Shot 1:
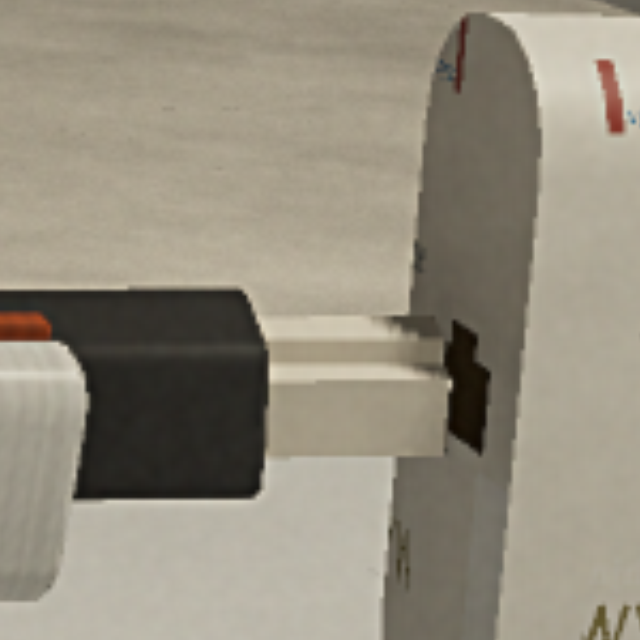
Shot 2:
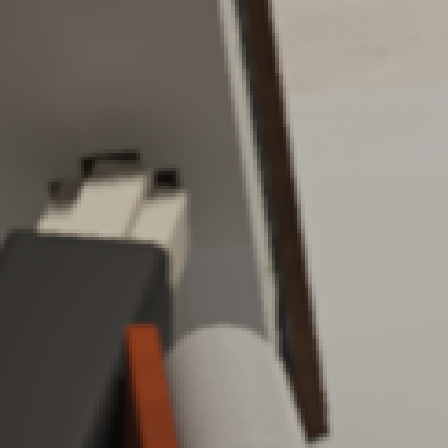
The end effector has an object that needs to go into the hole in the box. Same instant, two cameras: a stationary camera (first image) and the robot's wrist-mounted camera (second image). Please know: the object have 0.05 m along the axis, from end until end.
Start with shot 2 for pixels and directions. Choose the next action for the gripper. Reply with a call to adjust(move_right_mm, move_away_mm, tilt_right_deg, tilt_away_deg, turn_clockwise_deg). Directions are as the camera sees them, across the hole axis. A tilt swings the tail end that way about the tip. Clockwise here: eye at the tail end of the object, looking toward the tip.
adjust(-0.8, 0.9, 8, -6, -8)
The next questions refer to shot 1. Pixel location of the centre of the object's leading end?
[436, 389]
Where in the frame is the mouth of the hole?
[459, 394]
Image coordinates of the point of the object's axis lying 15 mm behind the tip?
[253, 391]
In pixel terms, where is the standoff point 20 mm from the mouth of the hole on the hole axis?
[226, 395]
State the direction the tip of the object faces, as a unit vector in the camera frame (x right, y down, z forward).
[1.00, -0.01, 0.09]
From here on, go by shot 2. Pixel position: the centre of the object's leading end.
[126, 213]
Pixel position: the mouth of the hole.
[118, 209]
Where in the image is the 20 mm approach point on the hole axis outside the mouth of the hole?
[104, 312]
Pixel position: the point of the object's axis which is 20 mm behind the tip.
[76, 331]
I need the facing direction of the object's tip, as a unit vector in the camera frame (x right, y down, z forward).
[0.23, -0.36, 0.91]
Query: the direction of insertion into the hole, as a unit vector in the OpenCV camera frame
[0.08, -0.29, 0.95]
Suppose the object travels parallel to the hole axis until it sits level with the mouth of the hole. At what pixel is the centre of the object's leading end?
[127, 201]
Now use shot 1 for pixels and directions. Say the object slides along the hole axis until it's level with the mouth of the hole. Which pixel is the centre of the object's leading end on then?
[464, 389]
